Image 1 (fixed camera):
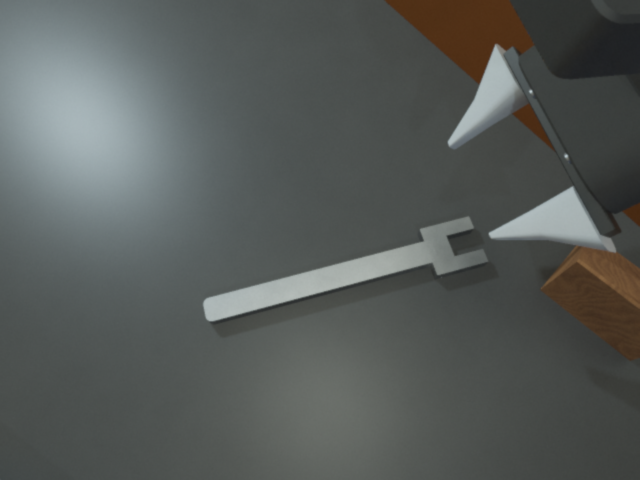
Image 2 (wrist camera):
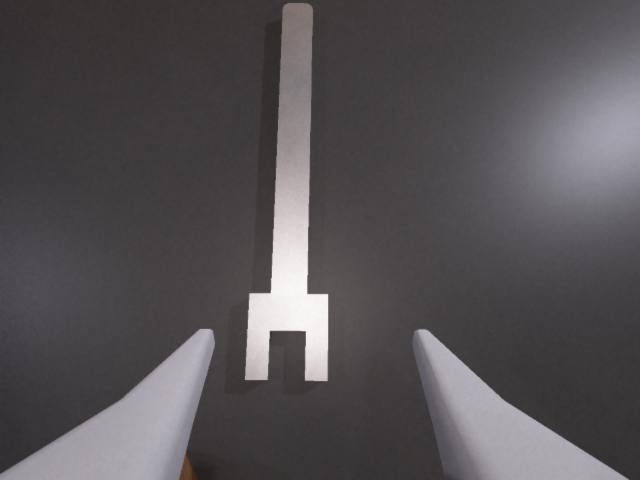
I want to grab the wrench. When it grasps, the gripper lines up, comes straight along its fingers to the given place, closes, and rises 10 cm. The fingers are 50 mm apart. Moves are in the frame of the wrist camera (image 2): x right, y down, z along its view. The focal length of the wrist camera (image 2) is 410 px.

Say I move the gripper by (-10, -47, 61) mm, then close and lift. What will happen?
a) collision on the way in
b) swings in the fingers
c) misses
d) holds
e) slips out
e

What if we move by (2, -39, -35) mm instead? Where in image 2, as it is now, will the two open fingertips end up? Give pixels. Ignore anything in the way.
(168, 148) and (471, 151)

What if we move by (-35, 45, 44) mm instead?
(148, 433) and (288, 433)

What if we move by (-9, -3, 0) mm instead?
(176, 323) and (375, 324)

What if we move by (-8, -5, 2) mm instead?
(183, 315) and (378, 315)

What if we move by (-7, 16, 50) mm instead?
(229, 348) and (364, 348)
